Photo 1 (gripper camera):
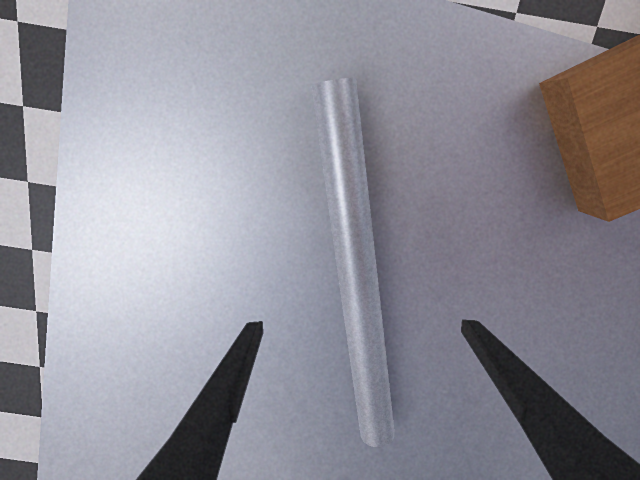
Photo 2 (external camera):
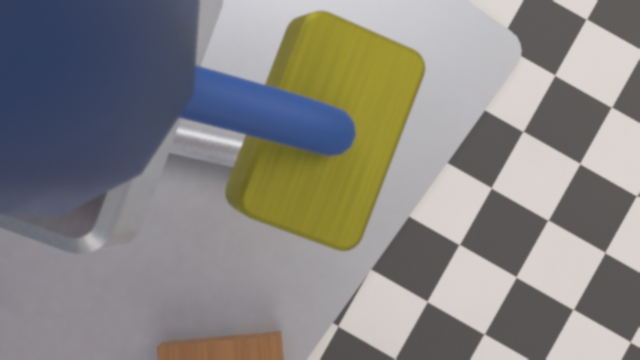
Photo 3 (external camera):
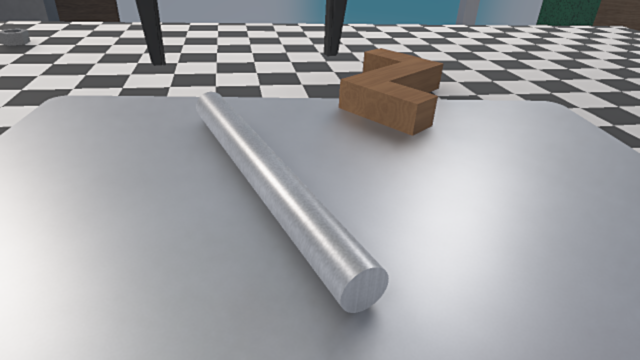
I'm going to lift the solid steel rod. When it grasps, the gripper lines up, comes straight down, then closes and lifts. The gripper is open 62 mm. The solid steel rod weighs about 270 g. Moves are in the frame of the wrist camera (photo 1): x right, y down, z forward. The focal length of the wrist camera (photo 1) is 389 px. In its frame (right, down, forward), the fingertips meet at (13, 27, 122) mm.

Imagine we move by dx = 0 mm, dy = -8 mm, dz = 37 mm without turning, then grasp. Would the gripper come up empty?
Yes.

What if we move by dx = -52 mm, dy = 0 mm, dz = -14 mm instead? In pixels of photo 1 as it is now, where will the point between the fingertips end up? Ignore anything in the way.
(180, 337)

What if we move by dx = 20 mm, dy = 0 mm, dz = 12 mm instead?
(415, 318)

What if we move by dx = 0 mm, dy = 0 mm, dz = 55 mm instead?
(348, 299)

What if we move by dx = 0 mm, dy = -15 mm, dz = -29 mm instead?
(374, 289)

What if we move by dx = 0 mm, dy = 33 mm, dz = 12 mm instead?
(357, 412)

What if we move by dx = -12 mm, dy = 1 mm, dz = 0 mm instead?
(322, 329)

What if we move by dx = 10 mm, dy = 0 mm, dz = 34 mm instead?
(376, 307)
